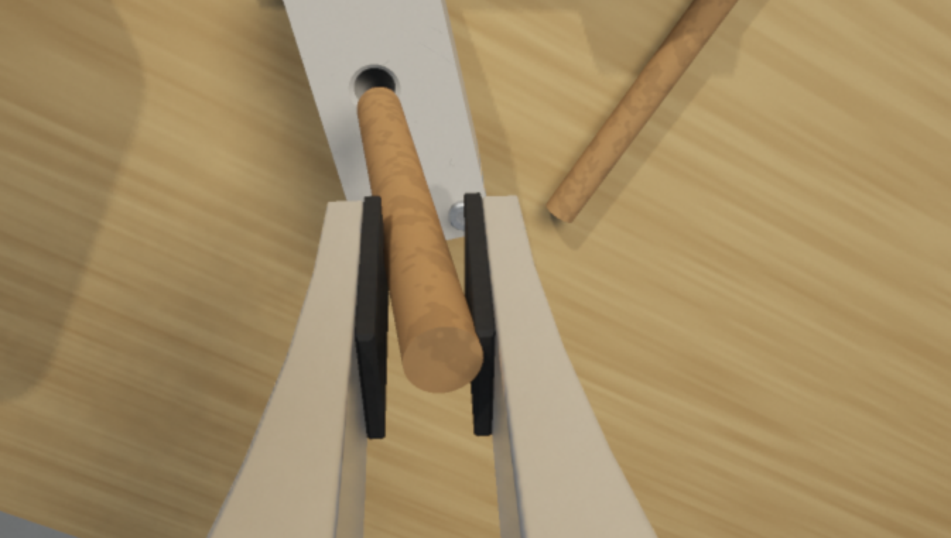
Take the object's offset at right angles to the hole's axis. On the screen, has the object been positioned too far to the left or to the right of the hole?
It has been positioned too far to the right.
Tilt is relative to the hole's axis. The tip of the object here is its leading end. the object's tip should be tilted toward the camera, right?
yes
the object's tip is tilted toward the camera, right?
no
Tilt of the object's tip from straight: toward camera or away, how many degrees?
Away, 2°
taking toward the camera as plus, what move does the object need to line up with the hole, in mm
-2.1 mm
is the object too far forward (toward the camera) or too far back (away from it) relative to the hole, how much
too far forward, 2.1 mm
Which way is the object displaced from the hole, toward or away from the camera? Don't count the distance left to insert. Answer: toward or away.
toward
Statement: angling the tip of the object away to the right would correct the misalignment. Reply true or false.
true
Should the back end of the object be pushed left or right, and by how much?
Left, 7°
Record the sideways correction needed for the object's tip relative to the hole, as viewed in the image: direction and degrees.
Right, 7°
